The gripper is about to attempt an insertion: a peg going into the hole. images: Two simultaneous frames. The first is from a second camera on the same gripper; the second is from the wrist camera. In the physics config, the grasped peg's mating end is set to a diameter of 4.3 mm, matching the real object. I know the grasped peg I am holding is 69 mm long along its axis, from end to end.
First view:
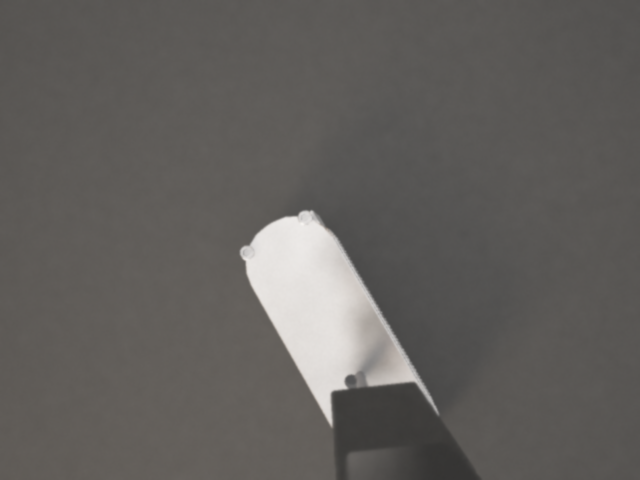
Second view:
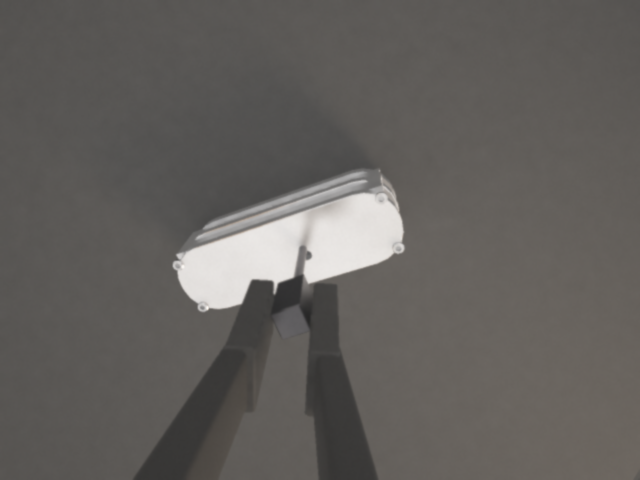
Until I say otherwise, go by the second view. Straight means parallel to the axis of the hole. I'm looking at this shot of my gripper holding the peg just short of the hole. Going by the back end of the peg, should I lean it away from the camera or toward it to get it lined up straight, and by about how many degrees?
Away from the camera, 6°

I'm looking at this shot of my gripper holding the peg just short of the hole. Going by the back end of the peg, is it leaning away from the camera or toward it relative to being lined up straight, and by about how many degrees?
Toward the camera, 6°

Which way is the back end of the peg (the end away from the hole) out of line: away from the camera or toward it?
Toward it

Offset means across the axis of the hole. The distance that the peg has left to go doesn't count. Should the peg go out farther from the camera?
Yes

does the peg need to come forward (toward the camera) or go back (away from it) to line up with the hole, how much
back, 3.2 mm

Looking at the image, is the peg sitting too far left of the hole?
Yes

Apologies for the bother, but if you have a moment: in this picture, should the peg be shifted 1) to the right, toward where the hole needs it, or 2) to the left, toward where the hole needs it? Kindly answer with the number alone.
1

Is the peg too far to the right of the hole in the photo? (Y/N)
N
